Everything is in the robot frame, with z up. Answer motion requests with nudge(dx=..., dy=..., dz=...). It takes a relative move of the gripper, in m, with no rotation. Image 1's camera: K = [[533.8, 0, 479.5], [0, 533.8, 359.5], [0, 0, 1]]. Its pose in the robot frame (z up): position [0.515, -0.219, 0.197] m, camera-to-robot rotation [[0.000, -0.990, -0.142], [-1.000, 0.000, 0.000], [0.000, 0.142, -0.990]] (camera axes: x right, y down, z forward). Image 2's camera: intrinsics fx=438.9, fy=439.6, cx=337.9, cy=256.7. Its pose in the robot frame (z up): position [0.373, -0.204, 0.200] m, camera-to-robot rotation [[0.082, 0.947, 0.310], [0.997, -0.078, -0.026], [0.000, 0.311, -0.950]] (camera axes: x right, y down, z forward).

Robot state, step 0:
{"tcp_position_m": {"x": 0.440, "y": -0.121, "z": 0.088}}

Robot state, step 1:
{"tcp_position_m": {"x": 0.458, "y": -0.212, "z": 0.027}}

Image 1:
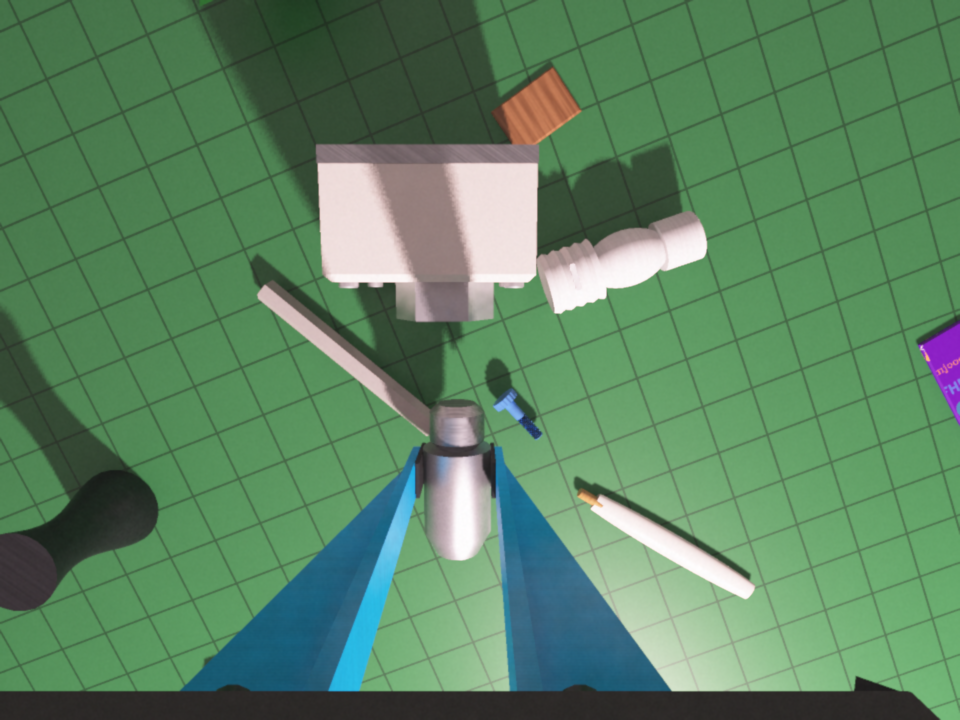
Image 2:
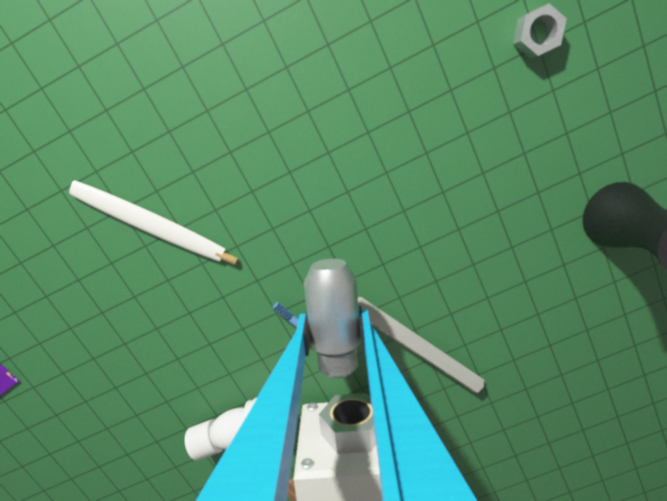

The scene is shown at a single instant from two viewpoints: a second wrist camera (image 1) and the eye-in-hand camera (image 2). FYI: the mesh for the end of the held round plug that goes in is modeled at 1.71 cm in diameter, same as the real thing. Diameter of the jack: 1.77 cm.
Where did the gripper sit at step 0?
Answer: {"x": 0.440, "y": -0.121, "z": 0.088}
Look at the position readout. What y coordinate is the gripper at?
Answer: -0.212
